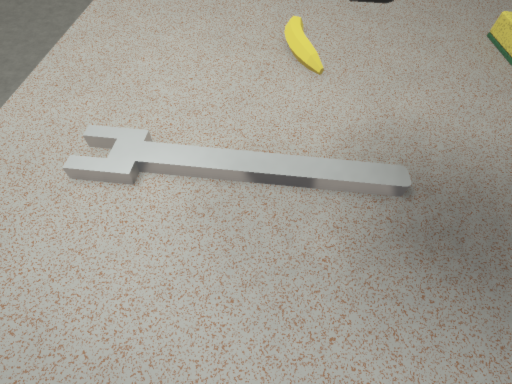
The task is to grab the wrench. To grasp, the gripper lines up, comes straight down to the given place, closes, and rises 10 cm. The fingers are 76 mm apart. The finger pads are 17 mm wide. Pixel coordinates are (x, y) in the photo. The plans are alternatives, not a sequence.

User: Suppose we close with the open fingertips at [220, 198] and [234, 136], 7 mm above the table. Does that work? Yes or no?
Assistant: Yes

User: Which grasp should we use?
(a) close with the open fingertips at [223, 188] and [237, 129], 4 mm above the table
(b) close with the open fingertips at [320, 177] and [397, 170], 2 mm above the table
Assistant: (a)

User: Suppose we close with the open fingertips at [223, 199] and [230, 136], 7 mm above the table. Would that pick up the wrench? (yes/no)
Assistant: yes
